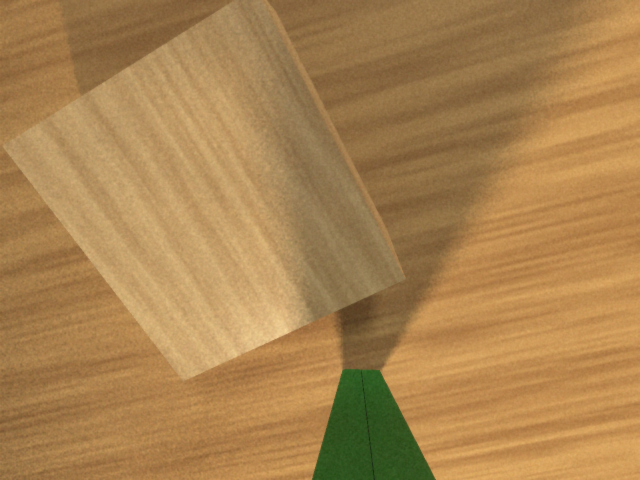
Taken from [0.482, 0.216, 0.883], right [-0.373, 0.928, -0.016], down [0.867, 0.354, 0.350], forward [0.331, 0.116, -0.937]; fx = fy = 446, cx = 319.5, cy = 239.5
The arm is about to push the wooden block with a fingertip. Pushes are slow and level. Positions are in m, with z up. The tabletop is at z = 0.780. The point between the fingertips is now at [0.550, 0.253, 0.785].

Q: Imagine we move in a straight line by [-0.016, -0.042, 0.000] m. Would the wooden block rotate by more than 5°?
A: Yes

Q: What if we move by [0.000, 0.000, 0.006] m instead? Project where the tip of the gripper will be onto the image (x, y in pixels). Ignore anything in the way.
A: [361, 398]

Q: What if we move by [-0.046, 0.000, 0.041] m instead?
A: [503, 329]

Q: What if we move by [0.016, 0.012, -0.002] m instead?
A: [375, 433]

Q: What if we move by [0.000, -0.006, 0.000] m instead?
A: [337, 375]
